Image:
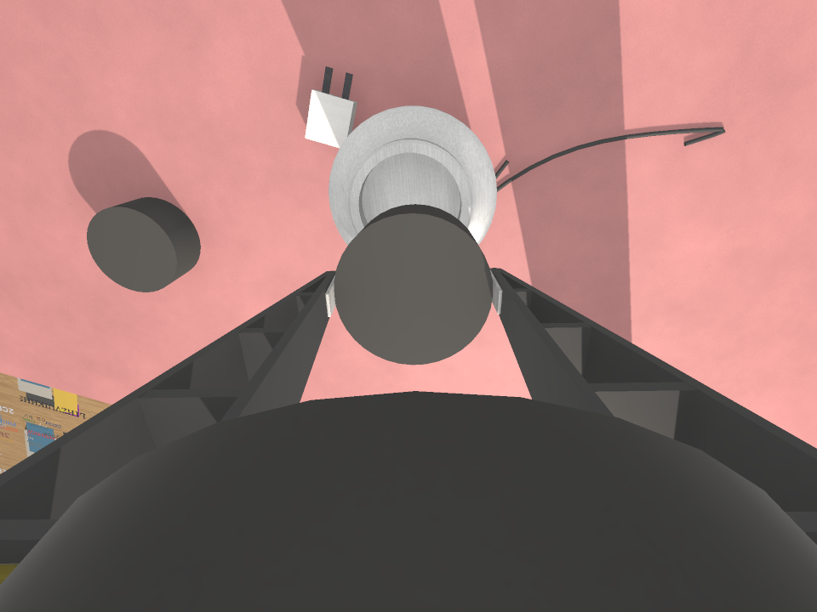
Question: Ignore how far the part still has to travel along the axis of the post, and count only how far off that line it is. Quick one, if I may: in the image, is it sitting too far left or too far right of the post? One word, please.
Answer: right
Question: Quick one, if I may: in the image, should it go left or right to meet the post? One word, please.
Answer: left
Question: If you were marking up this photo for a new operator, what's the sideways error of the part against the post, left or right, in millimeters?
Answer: Right, 7 mm
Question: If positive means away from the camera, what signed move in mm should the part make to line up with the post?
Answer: -27 mm
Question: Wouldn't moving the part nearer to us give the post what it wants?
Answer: Yes
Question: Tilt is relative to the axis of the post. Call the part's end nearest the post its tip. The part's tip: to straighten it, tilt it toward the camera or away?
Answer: Toward, by 6°.
